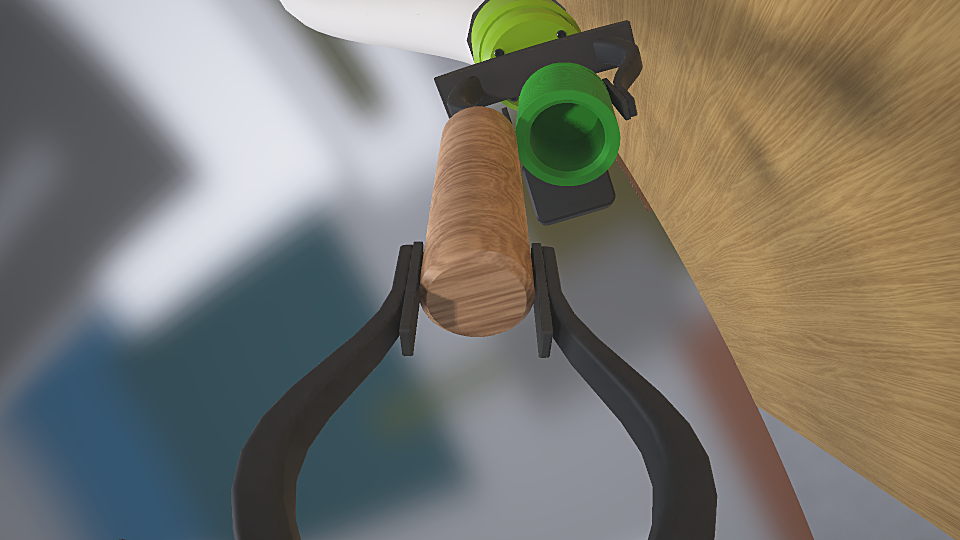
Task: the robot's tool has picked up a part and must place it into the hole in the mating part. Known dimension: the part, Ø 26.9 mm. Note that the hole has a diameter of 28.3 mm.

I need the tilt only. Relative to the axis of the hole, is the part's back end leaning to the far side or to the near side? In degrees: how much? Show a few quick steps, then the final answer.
If it were straight, the part would be seen about 26° from end-on
It's seen about 25° from end-on
Its back end leans 26 - 25 = 1° to the near side, so its tip points to the far side
Answer: Near side, 1°
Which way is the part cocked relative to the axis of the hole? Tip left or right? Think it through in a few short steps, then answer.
Tip at (478,138)
50 mm back along its center line: (477,213)
If it were straight, that would be at (459,213)
The difference has a component of 18.4 px right
At about 3.52 px/mm, that's 18.4 / 3.52 = 5.2 mm
Its back end leans asin(5.2 / 50) = 6° that way, so its tip points left
Answer: Left
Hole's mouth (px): (567,140)
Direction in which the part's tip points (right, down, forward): [0.00, -0.63, 0.78]
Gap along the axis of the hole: 4.7 mm
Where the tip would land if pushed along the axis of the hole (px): (480,133)
